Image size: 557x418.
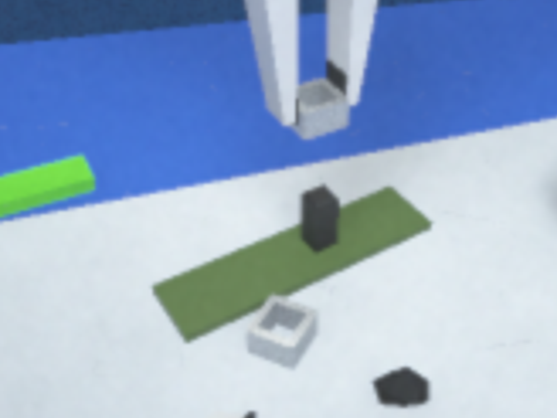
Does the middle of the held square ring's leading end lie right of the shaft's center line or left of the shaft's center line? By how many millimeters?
Left, 2.0 mm

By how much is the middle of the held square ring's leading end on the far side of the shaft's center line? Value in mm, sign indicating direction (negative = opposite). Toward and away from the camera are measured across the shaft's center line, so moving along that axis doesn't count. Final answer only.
-1.6

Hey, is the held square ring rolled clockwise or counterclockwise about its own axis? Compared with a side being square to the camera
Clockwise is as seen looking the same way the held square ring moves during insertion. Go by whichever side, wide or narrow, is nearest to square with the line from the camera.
Counterclockwise
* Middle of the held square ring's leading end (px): [314, 121]
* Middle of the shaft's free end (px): [319, 193]
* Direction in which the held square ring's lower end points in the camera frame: [-0.05, 0.87, 0.48]
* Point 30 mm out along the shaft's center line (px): [319, 131]
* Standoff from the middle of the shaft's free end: 35.6 mm
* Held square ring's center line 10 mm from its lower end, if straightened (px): [314, 98]
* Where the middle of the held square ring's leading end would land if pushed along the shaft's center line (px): [314, 196]
